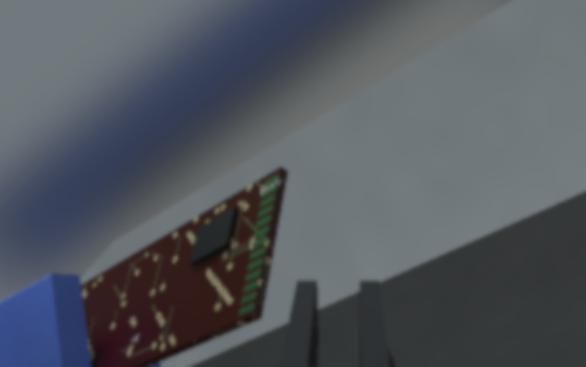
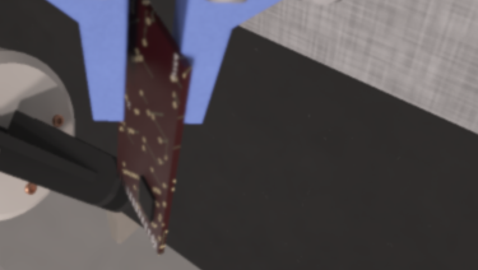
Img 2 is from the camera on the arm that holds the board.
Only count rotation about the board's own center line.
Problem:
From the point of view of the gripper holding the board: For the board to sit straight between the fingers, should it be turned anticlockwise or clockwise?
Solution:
clockwise
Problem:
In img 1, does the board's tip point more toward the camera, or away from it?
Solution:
toward
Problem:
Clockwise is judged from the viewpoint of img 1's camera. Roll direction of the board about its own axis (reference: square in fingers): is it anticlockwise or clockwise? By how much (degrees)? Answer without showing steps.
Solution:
clockwise, 23.9°
